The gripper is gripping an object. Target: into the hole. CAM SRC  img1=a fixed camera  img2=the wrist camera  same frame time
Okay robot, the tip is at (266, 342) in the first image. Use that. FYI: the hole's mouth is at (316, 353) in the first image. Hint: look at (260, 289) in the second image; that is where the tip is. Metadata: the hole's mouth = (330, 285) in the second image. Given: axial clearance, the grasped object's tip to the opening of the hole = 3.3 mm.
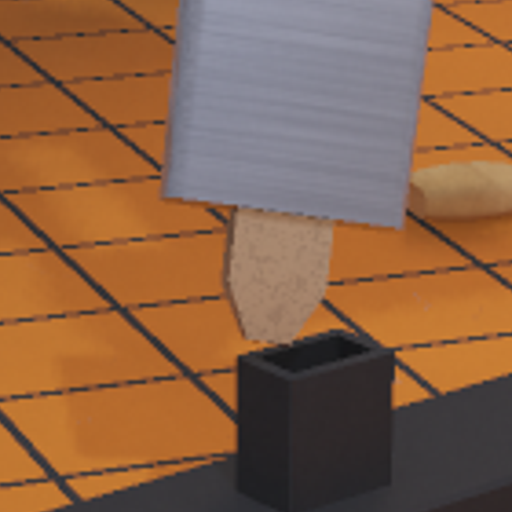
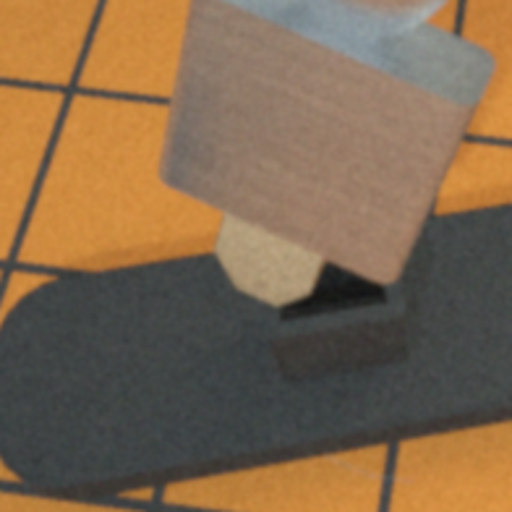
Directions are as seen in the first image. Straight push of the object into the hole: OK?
No. Tilt the object's top 6° left and 23° closer to the camera, pivoting on its tip. Twist it 30° counterclockwise, as seen from its top. Shift the object 5.8 mm right and 5.4 mm farther from the camera. Then push it straight in.
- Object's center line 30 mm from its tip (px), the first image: (296, 86)
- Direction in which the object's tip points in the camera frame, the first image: [-0.11, 0.99, -0.02]
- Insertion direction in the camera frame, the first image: [-0.04, 0.92, 0.38]
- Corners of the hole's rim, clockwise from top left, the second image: (274, 267), (379, 249), (387, 303), (280, 321)
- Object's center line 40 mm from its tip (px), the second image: (342, 36)
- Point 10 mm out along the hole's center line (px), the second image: (323, 252)
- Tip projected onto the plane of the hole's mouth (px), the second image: (264, 299)
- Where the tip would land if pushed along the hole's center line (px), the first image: (266, 368)
